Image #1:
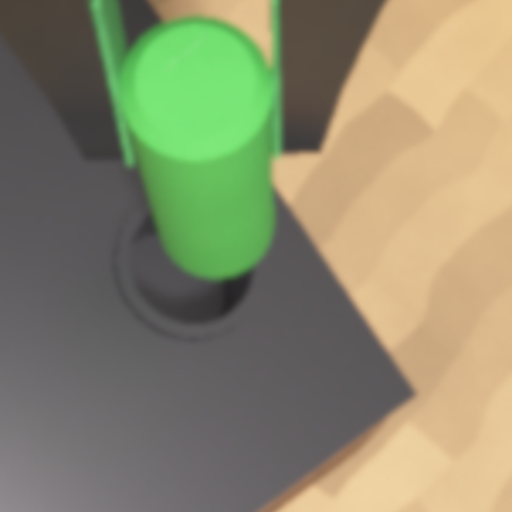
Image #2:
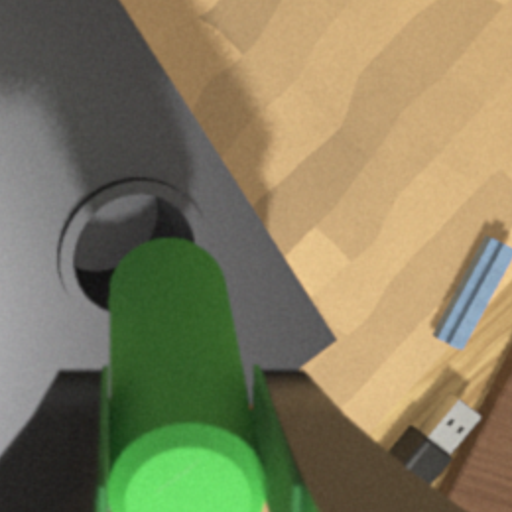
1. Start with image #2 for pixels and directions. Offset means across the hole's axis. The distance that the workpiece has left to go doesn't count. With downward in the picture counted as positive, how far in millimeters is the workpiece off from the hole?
-1.3 mm

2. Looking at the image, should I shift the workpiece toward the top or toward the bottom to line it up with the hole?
Shift it toward the bottom of the image.

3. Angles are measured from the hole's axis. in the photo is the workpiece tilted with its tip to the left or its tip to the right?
right
